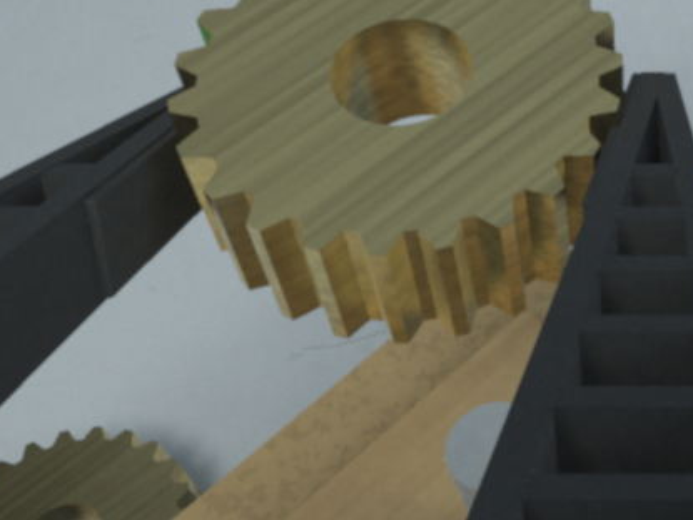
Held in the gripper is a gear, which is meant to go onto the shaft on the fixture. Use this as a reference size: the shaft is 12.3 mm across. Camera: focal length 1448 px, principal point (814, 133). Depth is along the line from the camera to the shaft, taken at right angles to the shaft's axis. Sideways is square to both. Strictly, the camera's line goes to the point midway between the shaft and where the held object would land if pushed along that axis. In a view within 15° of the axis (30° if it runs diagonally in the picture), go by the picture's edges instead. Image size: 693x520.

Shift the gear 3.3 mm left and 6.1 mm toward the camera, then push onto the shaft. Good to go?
Not yet. Tilt the gear's upper end 4 deg left and 2 deg away from the camera, pivoting on its bottom. Then make that move, and slide it straight on.
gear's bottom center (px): (422, 165)
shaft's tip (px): (493, 445)
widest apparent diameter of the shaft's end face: 100 px
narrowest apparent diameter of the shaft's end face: 84 px
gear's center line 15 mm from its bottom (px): (402, 71)
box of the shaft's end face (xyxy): [445, 402, 541, 490]
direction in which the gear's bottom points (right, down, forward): [-0.09, 0.61, 0.79]
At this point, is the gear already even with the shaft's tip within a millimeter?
no
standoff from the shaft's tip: 50.3 mm
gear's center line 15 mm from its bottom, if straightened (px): (388, 70)
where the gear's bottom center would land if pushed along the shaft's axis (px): (503, 397)
